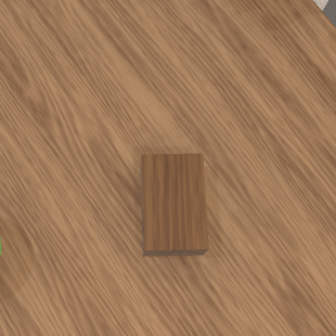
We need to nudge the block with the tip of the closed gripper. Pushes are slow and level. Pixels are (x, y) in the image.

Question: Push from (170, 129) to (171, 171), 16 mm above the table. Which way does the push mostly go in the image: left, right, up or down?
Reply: down

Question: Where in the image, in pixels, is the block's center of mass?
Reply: (172, 205)

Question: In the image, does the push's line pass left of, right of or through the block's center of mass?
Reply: Through it

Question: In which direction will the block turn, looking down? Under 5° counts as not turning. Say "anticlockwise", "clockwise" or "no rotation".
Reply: no rotation
